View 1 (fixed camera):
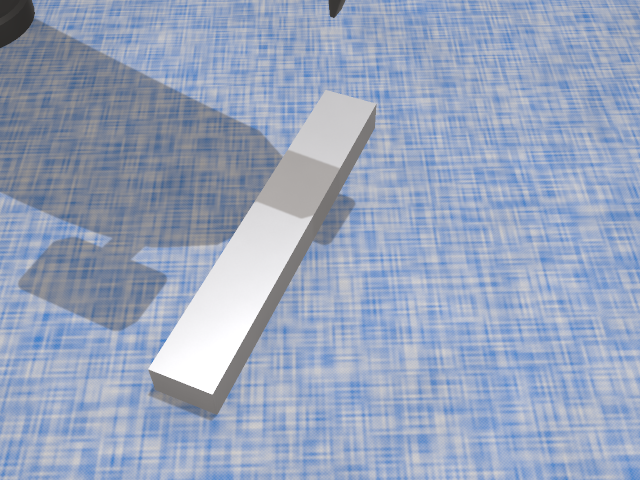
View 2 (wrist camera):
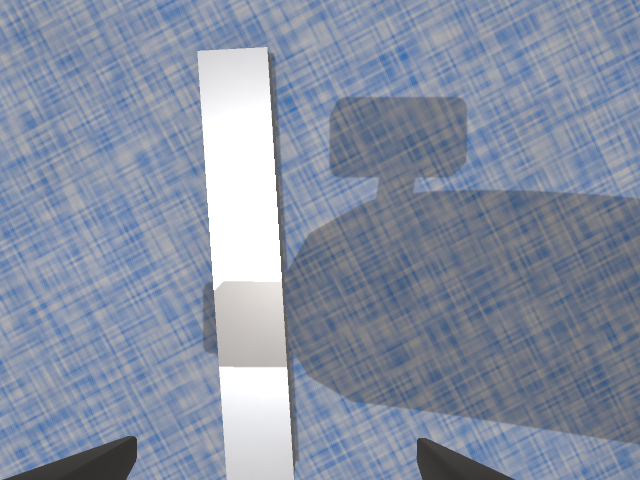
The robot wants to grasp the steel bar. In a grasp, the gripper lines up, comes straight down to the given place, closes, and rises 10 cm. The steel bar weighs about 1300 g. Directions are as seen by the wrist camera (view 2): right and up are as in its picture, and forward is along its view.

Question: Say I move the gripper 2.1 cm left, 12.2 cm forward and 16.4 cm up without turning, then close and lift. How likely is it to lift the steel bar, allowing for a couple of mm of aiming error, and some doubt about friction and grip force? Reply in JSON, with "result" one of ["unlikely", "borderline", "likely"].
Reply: {"result": "unlikely"}

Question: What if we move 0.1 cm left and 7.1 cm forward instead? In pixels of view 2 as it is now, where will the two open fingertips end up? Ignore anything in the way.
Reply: (197, 378) and (383, 379)
